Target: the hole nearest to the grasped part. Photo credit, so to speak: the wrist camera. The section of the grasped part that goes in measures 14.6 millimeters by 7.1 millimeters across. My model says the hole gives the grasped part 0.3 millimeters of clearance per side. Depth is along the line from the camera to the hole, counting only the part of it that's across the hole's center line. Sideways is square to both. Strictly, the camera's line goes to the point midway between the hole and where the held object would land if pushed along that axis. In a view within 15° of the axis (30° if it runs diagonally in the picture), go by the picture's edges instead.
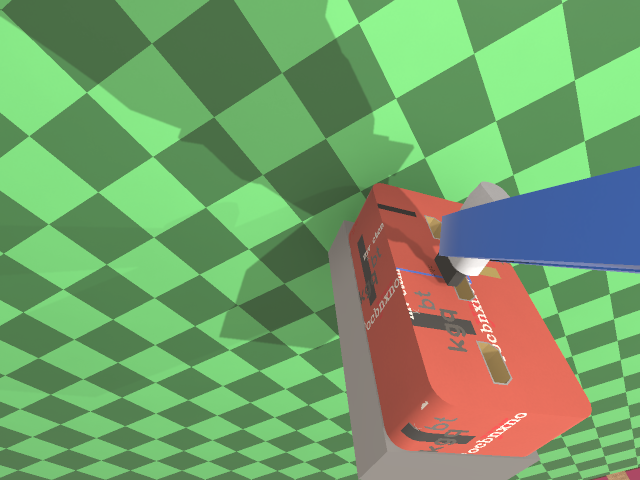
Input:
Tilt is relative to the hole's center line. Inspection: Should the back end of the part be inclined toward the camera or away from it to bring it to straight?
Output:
The back end should be inclined 2° toward the camera.
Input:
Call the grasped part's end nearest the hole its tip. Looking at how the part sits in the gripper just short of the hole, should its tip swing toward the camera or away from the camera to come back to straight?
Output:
Its tip should swing 2° away from the camera.
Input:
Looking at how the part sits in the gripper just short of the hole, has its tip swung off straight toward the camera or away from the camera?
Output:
Its tip has swung 2° toward the camera.
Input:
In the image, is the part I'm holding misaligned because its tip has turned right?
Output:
Yes
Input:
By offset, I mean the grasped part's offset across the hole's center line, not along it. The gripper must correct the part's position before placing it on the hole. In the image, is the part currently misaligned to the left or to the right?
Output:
To the left
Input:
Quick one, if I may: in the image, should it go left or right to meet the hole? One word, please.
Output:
right
